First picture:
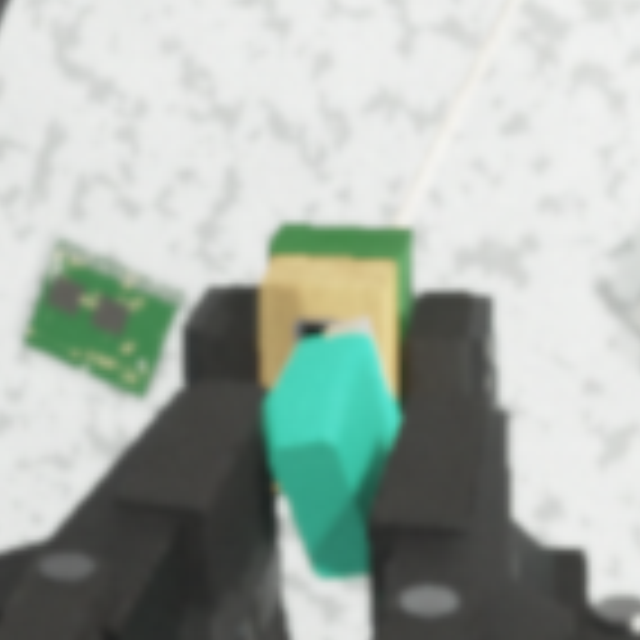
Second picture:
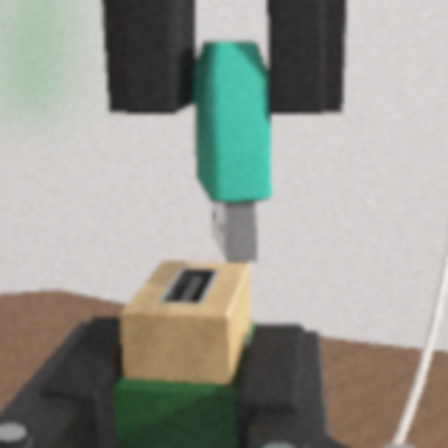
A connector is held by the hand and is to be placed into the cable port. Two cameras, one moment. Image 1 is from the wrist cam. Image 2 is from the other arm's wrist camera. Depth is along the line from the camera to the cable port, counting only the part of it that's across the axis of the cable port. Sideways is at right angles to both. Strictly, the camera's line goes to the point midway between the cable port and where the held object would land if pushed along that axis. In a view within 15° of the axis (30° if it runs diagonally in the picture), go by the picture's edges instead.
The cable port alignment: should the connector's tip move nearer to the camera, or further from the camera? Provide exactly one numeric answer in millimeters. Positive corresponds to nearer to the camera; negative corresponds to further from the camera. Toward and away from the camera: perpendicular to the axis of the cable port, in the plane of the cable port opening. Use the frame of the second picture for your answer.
2.2
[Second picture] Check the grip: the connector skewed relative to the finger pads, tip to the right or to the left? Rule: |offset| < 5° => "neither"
neither
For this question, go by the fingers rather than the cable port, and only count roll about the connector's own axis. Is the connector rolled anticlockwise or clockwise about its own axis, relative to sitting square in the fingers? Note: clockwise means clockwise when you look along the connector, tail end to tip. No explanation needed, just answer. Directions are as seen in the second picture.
anticlockwise
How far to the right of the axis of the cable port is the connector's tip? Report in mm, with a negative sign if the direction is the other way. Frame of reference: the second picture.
7.5
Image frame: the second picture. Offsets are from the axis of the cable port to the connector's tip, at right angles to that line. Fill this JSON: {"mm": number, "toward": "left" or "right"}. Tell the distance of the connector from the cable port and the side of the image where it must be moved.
{"mm": 7.5, "toward": "left"}
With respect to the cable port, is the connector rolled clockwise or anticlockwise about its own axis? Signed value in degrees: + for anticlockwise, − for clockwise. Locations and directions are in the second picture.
16
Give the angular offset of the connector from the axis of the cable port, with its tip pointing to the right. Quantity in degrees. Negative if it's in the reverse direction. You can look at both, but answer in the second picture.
1
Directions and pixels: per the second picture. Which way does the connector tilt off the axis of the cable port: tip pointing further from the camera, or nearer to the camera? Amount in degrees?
0°
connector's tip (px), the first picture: (369, 388)
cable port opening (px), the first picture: (323, 392)
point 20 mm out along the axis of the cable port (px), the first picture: (297, 453)
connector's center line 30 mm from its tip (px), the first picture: (332, 488)
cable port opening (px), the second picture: (191, 285)
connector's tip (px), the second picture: (233, 248)
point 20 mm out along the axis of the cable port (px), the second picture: (188, 171)
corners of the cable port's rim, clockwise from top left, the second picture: (184, 268), (217, 269), (198, 303), (162, 301)
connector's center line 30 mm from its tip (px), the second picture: (229, 76)
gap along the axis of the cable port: 5.9 mm
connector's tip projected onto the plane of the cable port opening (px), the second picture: (234, 280)
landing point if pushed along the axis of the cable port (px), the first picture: (374, 372)
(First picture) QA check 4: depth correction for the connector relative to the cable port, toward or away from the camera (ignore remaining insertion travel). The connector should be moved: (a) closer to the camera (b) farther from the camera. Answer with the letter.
b
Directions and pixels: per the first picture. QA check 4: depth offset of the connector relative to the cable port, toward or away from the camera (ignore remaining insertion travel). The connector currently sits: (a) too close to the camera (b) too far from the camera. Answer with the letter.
a
